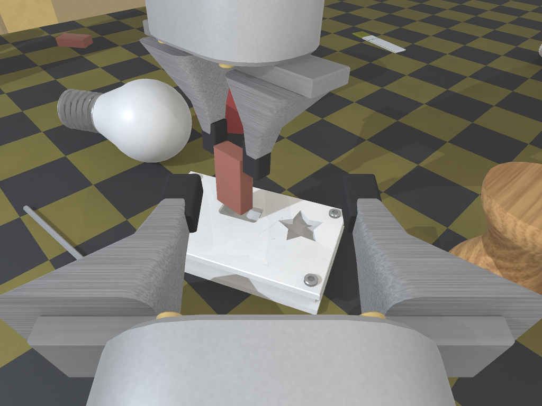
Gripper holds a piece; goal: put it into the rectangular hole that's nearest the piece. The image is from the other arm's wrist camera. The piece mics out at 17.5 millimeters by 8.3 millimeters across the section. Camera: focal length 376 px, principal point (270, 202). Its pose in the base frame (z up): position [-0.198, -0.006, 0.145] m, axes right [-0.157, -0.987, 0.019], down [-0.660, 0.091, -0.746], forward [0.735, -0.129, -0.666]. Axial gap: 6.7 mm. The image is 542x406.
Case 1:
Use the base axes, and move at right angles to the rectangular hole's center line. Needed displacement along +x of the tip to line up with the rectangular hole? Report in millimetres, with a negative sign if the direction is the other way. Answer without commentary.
1.9
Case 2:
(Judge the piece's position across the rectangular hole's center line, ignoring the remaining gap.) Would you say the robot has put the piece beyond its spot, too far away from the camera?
No
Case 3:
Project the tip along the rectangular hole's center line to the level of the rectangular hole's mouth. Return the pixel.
(235, 213)
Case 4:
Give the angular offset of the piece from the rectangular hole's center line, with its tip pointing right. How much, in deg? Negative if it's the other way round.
-1
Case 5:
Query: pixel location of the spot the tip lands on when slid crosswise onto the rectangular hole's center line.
(240, 200)
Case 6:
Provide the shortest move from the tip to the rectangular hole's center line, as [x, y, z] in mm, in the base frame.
[1.9, -3.1, 0.0]
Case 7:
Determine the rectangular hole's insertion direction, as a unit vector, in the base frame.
[0.00, 0.00, -1.00]
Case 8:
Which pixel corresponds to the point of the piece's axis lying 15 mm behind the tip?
(233, 178)
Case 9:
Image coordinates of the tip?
(234, 203)
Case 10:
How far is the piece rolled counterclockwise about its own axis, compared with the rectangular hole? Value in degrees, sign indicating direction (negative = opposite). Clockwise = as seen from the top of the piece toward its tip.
-23
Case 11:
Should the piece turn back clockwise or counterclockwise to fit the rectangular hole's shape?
counterclockwise
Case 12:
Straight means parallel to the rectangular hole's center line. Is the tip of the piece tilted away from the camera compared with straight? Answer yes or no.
no
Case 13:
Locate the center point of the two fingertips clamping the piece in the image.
(235, 160)
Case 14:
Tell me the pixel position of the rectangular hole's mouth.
(241, 210)
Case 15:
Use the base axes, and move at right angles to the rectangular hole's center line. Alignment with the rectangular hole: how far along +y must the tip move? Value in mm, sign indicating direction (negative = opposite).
-3.1
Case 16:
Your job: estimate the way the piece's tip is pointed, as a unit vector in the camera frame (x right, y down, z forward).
[-0.03, 0.79, 0.62]
